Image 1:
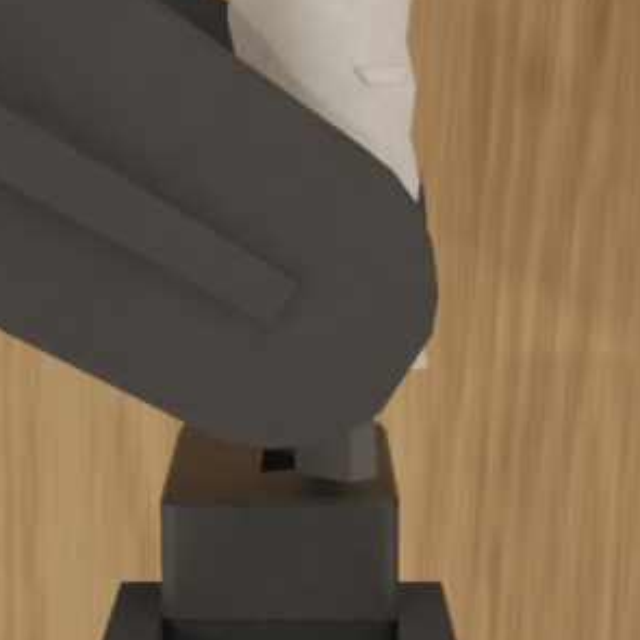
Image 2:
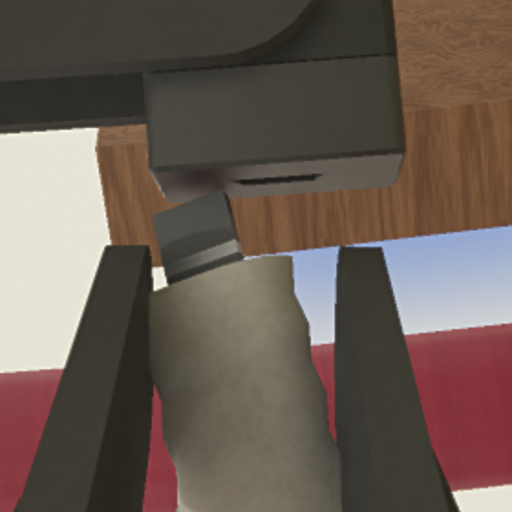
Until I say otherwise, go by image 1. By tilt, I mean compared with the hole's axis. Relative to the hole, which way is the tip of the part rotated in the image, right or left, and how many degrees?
Right, 3 degrees

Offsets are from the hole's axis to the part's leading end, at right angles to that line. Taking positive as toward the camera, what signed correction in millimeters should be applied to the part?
-7.3 mm

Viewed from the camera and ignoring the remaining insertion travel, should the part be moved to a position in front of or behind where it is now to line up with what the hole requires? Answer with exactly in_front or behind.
behind

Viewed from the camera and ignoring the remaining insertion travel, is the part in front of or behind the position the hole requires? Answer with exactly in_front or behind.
in_front

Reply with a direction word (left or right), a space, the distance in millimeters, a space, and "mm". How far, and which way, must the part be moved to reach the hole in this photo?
left 3.7 mm

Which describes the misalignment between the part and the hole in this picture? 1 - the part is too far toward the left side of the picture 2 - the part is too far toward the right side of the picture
2

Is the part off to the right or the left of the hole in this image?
The right

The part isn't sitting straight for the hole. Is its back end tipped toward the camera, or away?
Away

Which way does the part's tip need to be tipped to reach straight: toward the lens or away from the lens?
Away from the lens, by 10°.

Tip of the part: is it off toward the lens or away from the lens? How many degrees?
Toward the lens, 10°
